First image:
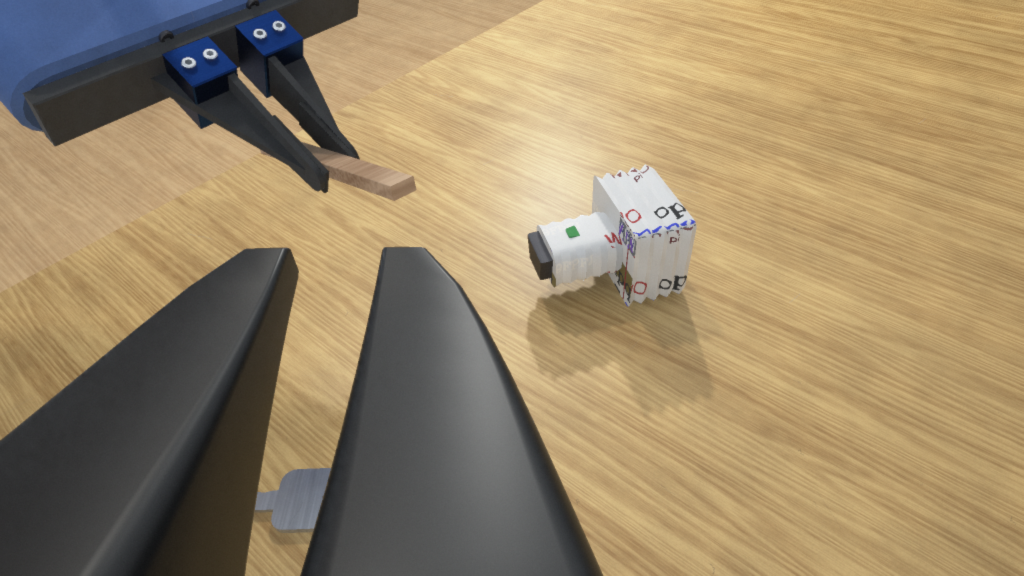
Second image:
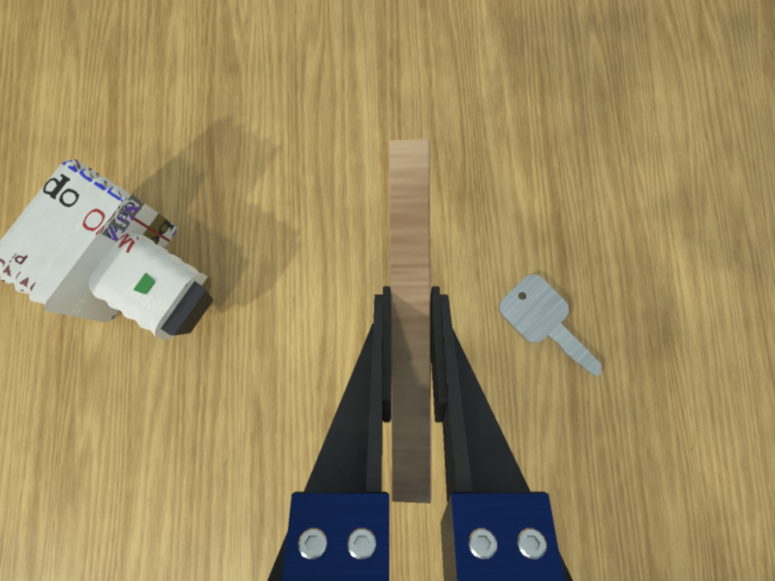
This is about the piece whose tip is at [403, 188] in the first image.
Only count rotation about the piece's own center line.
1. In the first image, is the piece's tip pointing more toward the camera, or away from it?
toward
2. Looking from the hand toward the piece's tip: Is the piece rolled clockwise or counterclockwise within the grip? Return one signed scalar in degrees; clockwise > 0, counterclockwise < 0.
-7
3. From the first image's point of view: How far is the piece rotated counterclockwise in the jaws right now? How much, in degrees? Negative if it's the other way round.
-7
